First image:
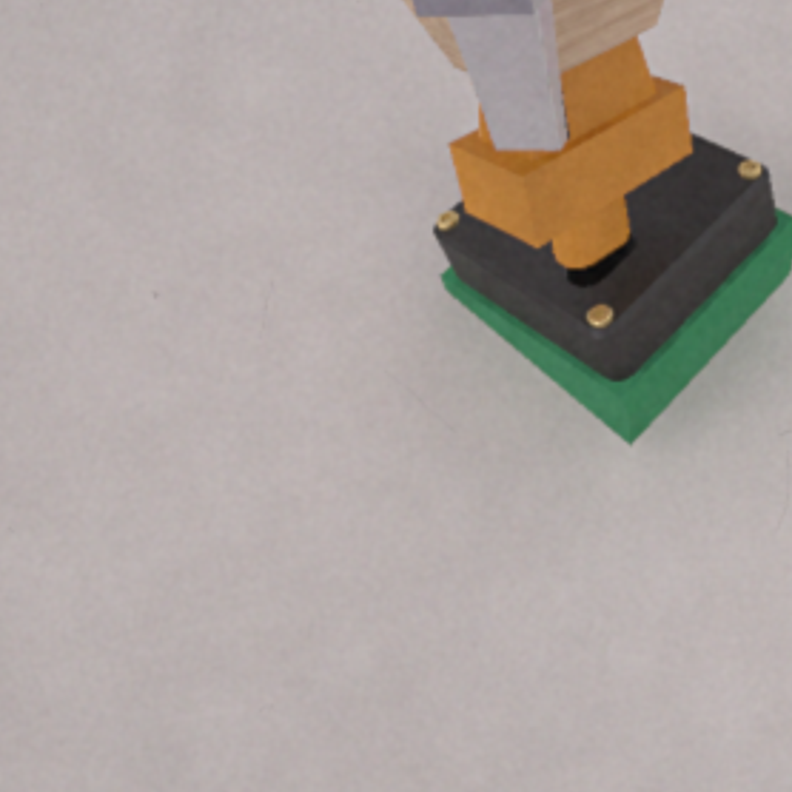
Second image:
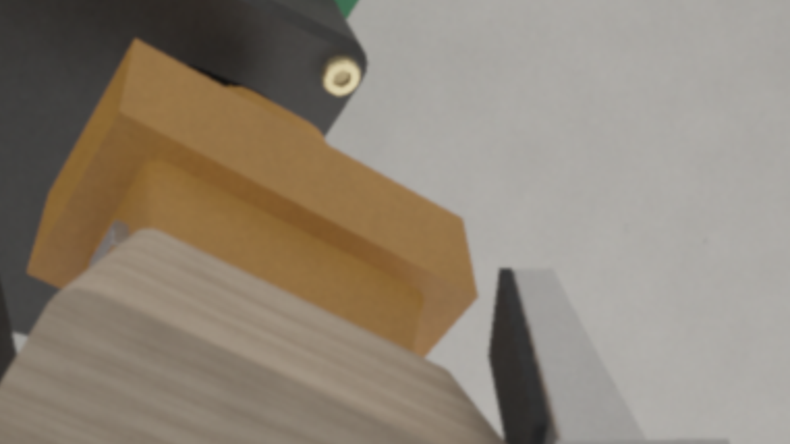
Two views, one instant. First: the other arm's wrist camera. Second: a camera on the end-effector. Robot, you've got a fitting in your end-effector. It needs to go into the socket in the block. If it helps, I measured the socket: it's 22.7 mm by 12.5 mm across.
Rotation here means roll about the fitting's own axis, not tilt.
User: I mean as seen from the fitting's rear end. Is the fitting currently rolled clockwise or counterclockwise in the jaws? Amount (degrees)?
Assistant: 32° clockwise
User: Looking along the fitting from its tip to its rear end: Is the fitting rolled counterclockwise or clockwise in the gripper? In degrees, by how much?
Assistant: 32° counterclockwise
